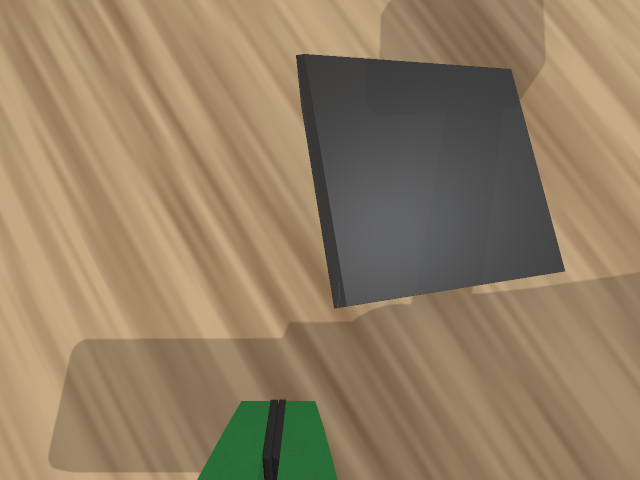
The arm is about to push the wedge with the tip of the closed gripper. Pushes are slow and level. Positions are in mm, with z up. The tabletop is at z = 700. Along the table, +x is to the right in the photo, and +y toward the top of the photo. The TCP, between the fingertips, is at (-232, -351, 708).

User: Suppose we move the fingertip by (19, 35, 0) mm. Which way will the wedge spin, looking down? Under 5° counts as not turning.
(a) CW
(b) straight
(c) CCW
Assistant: b
